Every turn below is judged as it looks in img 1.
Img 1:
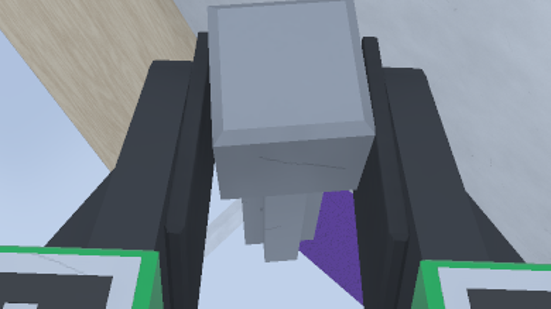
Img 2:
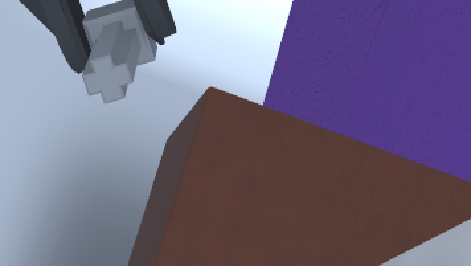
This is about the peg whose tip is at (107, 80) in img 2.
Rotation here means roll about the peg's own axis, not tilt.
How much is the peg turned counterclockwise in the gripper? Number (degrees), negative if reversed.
6

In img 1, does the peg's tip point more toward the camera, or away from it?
Away
